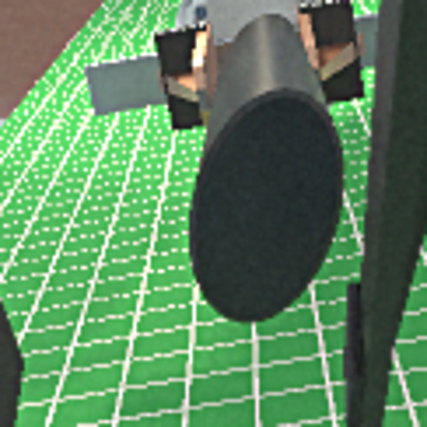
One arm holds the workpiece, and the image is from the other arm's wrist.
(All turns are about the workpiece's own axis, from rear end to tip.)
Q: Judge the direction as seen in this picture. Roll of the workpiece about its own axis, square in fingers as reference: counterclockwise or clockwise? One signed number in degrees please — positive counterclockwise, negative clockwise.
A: -24.7
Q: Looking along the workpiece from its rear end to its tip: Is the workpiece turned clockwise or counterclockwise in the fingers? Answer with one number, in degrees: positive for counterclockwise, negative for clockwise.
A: 24.7
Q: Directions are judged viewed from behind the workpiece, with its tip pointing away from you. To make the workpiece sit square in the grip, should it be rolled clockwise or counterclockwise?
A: clockwise
